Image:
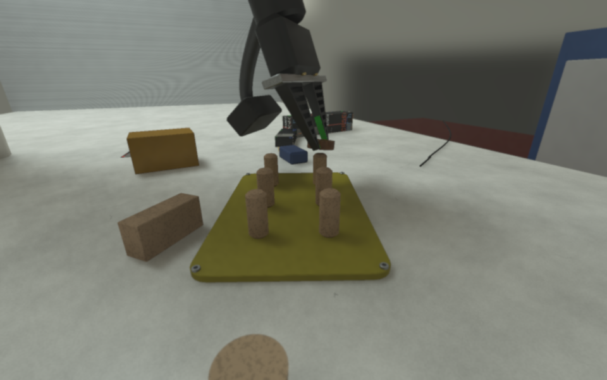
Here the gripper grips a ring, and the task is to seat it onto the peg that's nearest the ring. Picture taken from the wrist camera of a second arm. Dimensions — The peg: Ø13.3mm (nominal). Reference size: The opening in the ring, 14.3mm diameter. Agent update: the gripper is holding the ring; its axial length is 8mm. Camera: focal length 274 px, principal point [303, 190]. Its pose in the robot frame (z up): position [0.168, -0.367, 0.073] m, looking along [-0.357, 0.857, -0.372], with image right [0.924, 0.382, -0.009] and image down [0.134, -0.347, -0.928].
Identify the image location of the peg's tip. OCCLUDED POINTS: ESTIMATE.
[320, 153]
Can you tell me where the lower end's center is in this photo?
[320, 148]
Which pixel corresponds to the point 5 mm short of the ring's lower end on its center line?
[320, 143]
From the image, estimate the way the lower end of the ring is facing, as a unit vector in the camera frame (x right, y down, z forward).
[-0.08, 0.96, 0.25]
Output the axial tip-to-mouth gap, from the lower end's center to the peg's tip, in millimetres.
5.0 mm
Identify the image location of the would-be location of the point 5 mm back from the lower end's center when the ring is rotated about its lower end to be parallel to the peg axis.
[320, 143]
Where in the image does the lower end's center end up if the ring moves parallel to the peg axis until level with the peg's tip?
[320, 153]
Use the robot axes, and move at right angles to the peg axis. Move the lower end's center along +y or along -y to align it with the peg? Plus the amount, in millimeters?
Unclear from this view: probably between 6.0 mm -y and 5.0 mm +y. A closer look or another angle would help.
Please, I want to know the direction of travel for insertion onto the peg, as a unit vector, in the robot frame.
[0.00, 0.00, -1.00]
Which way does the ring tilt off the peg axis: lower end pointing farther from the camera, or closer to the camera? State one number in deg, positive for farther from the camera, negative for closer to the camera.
-7
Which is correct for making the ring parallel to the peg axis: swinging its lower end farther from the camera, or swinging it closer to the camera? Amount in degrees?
Farther, 7 deg
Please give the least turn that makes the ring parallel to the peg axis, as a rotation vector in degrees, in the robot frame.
[8, -2, 0]
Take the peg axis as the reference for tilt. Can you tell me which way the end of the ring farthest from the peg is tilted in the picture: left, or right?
Right
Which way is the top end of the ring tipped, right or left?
It's tipped right.
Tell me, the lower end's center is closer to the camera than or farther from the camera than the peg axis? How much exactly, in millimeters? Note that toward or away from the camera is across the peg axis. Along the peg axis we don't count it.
Unclear from this view: somewhere between 14.0 mm closer and 2.0 mm farther. A closer look or another angle would help.
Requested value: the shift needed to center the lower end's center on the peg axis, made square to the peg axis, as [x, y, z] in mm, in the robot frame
[-0.4, 0.2, 0.0]
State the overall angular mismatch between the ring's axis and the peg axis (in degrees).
9 deg
